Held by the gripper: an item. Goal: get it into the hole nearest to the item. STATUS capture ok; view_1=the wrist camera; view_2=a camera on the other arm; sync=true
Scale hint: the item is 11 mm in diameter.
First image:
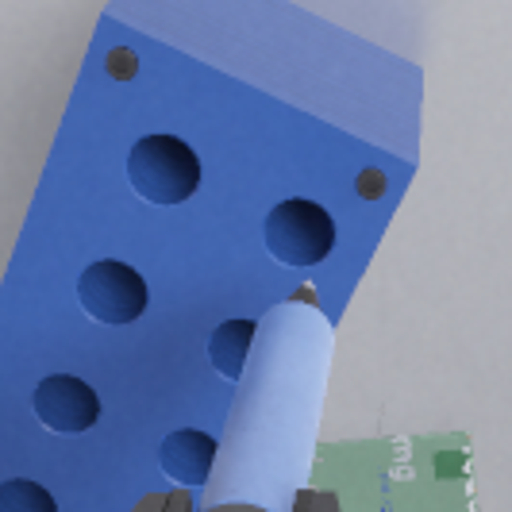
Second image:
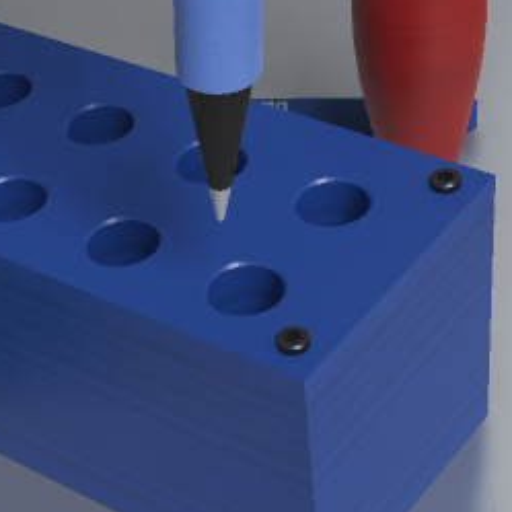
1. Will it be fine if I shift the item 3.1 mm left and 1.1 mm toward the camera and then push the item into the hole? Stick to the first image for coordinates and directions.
Not yet. Tilt the item's back end 5.0 degrees away from the camera, pivoting on its leading end. Then make that move, and guide it straight in.
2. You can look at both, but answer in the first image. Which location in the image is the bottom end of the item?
x=308, y=283
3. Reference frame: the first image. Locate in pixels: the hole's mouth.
x=298, y=234
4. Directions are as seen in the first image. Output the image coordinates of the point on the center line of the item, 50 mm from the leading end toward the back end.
x=275, y=414
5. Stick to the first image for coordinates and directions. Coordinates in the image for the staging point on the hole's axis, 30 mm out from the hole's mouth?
x=280, y=314
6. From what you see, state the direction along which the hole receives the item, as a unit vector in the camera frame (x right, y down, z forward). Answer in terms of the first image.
[0.04, -0.56, 0.83]
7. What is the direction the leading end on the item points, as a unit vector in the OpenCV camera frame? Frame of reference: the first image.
[0.04, -0.48, 0.88]
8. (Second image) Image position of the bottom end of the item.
x=220, y=218
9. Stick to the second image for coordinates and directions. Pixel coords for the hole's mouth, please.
x=245, y=288
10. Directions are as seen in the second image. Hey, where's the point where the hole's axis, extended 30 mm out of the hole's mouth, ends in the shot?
x=225, y=115
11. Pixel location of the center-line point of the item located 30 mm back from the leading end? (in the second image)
x=218, y=28
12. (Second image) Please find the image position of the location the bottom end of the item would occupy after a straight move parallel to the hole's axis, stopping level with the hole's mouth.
x=230, y=299
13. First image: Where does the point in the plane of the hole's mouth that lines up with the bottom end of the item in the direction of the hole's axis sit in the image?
x=316, y=245
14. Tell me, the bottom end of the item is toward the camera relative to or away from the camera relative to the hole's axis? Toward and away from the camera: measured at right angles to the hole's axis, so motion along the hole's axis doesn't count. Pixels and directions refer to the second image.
Toward
